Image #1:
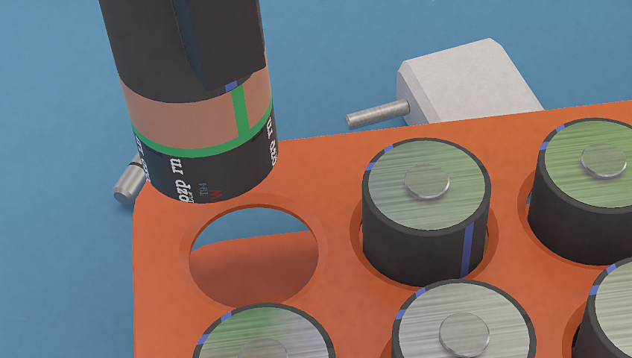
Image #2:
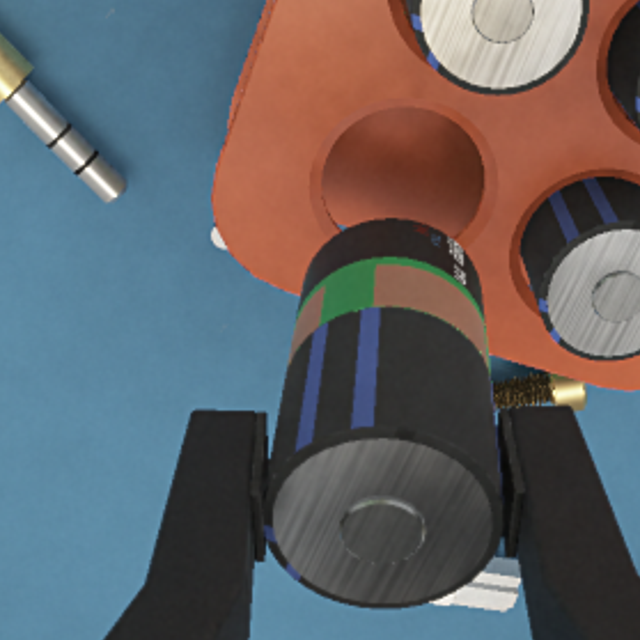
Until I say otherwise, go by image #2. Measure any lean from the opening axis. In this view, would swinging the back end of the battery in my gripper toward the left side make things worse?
Yes
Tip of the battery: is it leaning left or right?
Right.
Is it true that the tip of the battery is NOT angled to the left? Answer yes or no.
yes
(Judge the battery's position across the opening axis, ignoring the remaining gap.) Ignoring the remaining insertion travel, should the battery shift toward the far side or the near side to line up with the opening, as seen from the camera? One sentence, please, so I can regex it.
It should shift toward the near side.
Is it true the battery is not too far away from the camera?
No
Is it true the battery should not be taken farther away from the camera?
Yes
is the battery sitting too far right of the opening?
no
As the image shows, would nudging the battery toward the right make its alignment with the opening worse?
No
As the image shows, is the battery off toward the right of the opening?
No
